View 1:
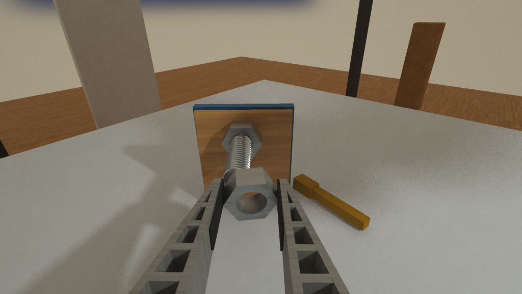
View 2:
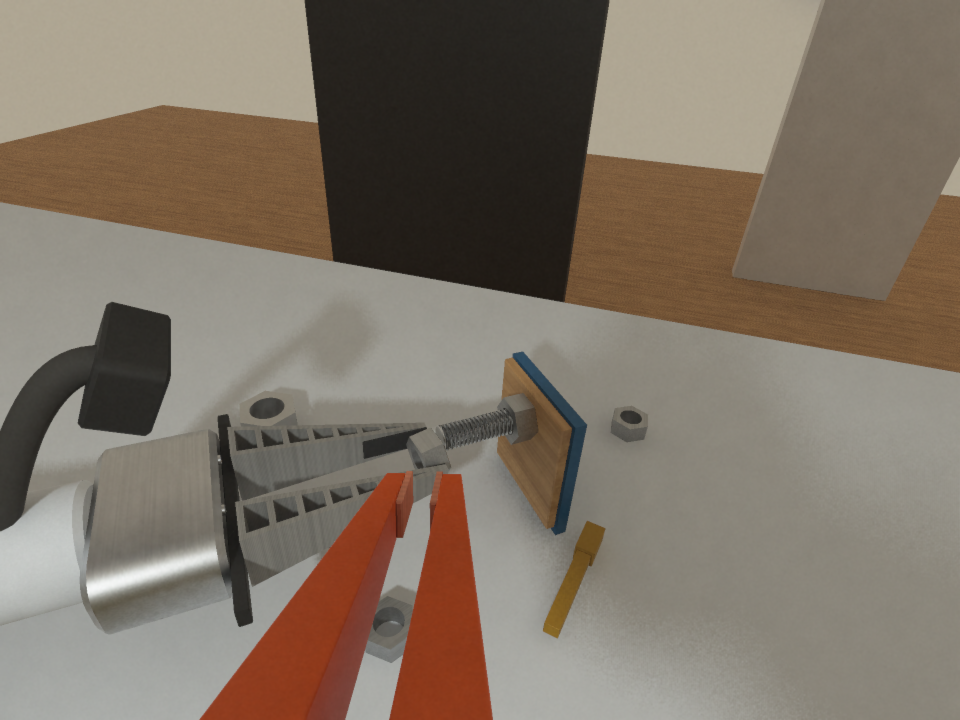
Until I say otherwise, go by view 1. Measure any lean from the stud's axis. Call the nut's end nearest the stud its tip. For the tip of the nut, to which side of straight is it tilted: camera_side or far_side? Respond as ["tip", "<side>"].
["tip", "camera_side"]
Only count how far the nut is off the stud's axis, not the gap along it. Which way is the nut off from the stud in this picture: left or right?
right
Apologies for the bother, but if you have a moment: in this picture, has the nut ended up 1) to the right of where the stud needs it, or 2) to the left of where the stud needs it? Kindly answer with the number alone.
1
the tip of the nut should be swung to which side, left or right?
right
